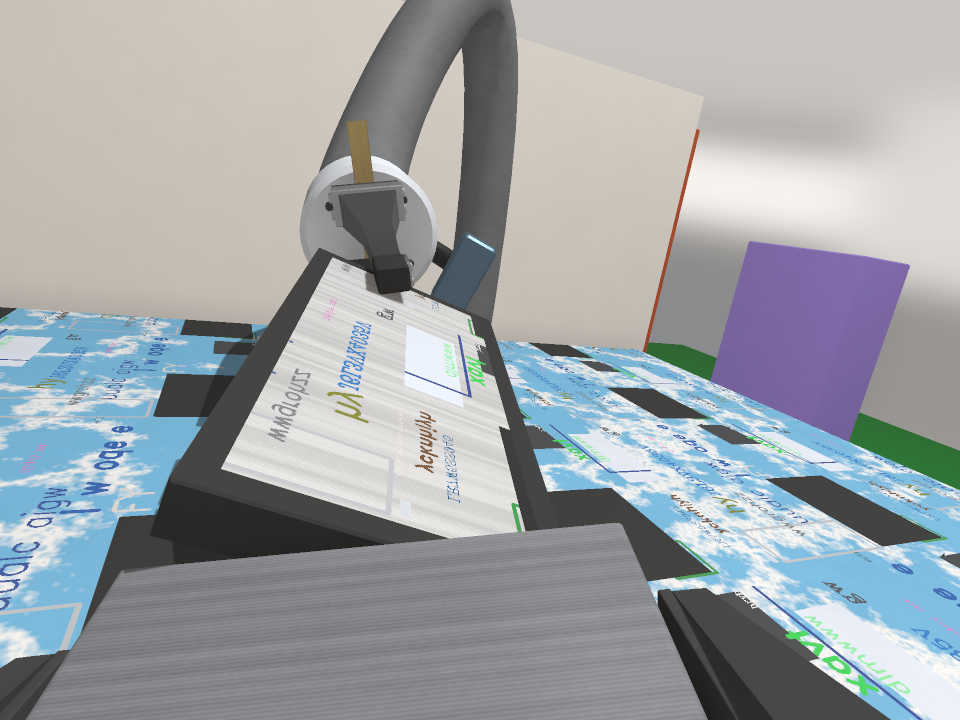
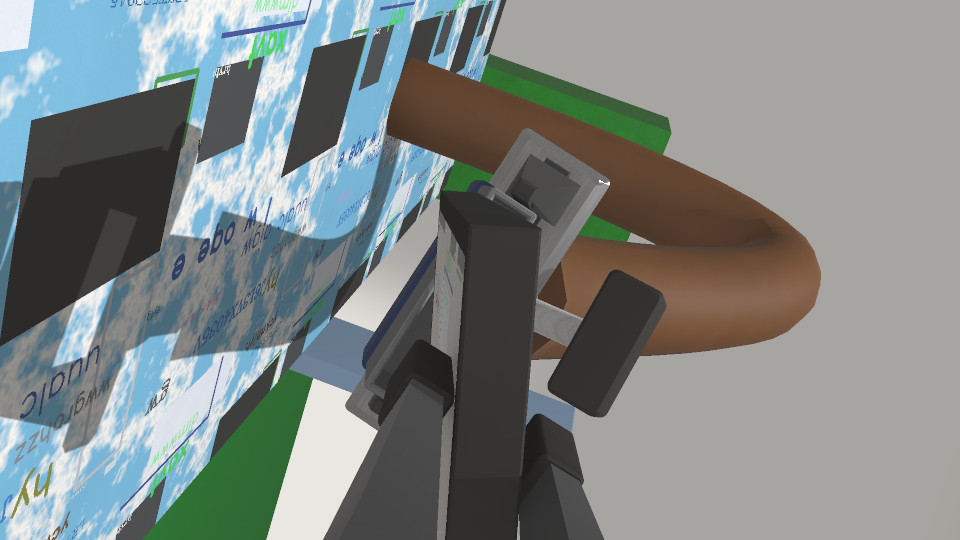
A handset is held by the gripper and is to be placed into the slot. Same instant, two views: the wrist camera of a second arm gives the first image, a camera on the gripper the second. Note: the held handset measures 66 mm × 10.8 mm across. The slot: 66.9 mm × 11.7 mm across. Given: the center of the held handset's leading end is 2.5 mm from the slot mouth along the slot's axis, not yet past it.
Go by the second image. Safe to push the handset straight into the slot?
Not yet. Roll the handset 29.1° clockwise, as seen from its tail end. Then slide it straight in.
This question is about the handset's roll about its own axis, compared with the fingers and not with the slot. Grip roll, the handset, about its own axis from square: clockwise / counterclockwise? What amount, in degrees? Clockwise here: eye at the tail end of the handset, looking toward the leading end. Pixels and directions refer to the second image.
Counterclockwise, 29.1°
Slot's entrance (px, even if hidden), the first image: (383, 584)
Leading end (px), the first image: (384, 571)
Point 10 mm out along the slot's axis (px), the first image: (387, 536)
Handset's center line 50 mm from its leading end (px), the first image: (394, 409)
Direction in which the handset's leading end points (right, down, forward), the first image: [0.10, 0.42, -0.90]
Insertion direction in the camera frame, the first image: [0.08, 0.43, -0.90]
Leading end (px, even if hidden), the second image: (451, 302)
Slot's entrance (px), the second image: (450, 301)
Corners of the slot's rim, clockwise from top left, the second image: (495, 196), (527, 217), (406, 404), (373, 384)
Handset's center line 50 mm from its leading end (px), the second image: (460, 336)
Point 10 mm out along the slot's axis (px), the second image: (452, 306)
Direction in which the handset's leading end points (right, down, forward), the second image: [-0.08, -0.13, 0.99]
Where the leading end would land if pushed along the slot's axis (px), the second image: (450, 301)
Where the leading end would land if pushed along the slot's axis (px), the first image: (382, 584)
